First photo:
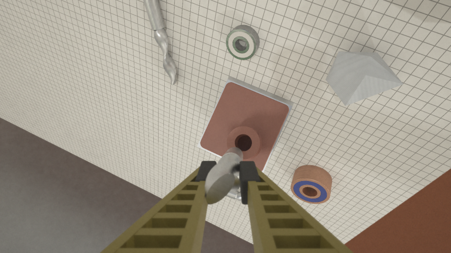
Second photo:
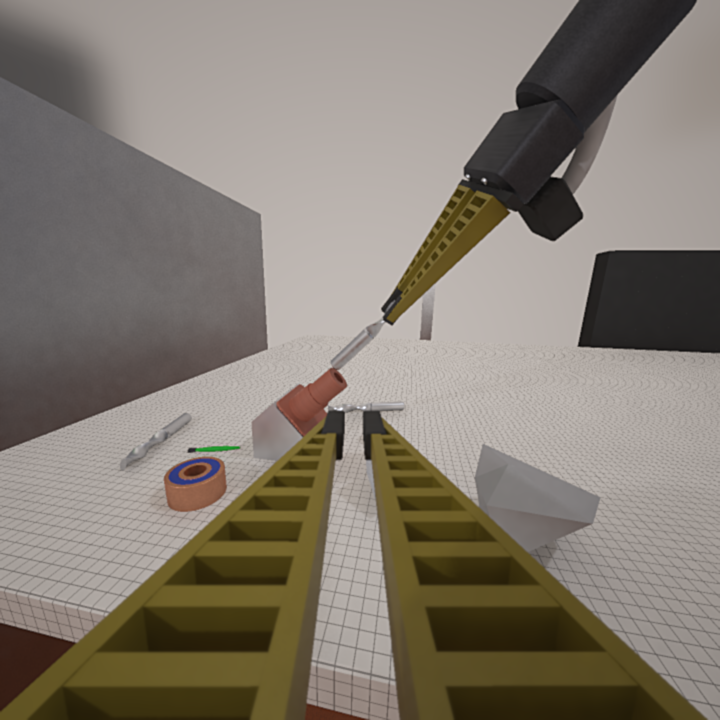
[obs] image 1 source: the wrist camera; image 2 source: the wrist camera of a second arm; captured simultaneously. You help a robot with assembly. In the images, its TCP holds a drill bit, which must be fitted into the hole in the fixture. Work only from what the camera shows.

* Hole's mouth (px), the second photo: (338, 377)
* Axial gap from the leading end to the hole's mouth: 4.1 mm
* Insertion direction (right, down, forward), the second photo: [-0.74, 0.61, 0.29]
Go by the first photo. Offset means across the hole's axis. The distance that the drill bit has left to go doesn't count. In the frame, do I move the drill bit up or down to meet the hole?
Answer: up
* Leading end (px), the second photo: (334, 365)
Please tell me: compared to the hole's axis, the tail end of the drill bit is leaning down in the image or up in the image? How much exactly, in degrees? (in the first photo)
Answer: Down, 4°
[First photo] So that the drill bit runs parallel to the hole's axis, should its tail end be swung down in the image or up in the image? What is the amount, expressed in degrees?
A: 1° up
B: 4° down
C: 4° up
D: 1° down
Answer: C
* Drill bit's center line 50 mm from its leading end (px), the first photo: (230, 164)
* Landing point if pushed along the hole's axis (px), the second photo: (331, 368)
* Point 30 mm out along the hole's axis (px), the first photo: (240, 141)
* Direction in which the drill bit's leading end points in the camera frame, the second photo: [-0.70, 0.62, 0.36]
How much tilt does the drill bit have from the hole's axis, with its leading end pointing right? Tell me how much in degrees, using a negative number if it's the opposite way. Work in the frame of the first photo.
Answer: -3
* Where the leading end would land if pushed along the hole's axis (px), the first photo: (234, 155)
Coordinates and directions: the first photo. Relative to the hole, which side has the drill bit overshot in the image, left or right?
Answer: Left
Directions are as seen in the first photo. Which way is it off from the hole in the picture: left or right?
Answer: Left
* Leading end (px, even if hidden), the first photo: (234, 155)
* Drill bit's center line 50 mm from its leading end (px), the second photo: (370, 332)
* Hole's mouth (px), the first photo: (243, 142)
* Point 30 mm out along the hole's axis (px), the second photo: (361, 358)
